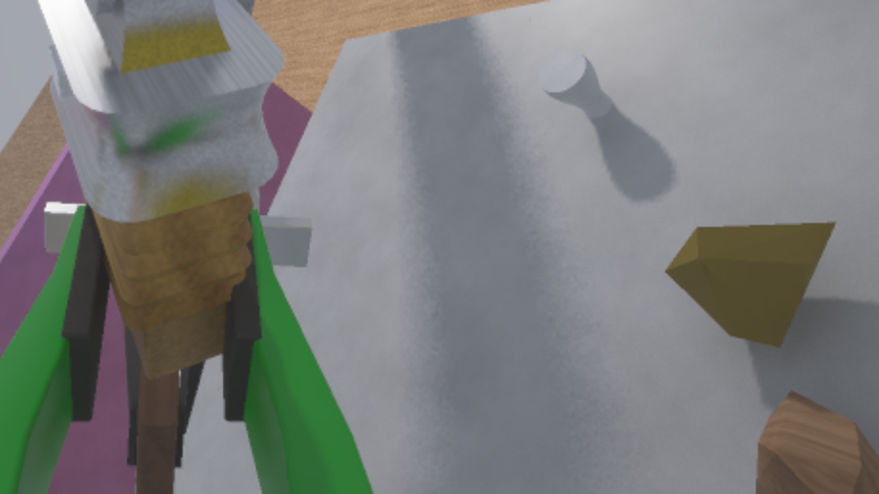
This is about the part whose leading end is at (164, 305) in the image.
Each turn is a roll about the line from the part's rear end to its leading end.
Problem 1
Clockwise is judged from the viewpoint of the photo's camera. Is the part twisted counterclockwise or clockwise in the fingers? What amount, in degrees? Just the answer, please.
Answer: 20° counterclockwise

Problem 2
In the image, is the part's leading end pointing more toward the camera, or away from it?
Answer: away
